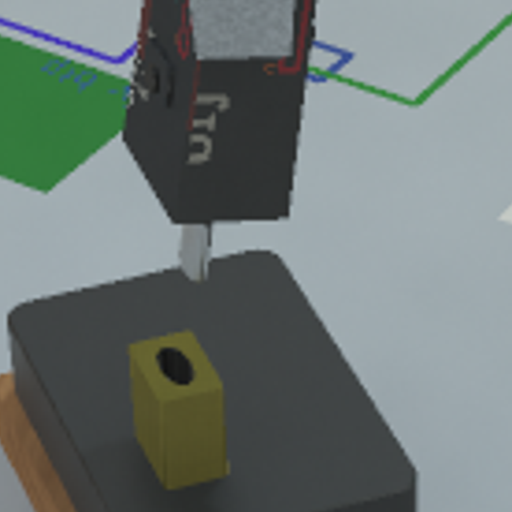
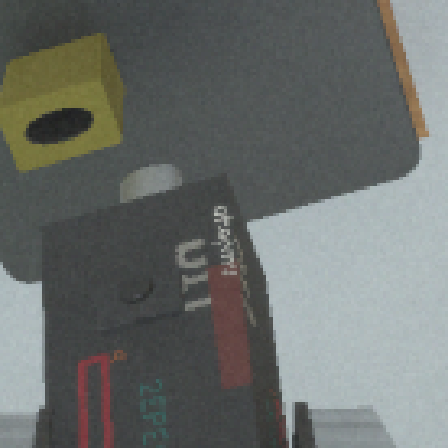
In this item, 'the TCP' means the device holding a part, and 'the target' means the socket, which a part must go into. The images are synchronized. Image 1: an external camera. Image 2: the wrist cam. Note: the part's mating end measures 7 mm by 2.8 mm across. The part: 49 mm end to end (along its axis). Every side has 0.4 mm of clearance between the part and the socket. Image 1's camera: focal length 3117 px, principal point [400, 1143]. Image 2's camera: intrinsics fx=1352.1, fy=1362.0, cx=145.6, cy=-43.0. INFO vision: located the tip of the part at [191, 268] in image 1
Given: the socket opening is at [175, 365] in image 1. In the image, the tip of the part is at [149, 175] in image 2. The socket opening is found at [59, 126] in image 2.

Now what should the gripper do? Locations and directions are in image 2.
Swing the part's back end 4 degrees left and 10 degrees to the near side, pivoting on its leading end. Move the part 10.5 mm left and 1.7 mm to the near side. Then slide it straight in.
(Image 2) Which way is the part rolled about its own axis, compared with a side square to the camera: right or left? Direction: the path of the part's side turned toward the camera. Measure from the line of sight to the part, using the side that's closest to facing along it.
Left
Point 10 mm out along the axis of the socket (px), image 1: [170, 296]
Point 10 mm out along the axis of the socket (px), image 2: [53, 169]
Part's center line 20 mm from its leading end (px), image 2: [160, 308]
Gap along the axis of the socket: 6.8 mm
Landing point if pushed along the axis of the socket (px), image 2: [149, 146]
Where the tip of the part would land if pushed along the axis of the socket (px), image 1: [194, 315]
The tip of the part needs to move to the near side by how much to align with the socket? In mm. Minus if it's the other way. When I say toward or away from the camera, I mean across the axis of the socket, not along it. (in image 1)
10.2
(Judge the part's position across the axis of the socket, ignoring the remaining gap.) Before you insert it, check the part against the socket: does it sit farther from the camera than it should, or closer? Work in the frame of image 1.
Farther
